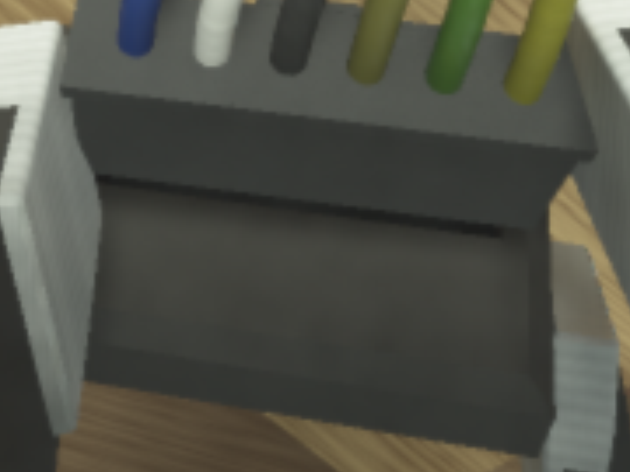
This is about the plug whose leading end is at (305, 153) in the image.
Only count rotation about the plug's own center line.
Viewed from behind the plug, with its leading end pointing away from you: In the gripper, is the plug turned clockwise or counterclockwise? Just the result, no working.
clockwise
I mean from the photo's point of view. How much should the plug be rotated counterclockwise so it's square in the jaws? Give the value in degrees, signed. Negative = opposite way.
10.5
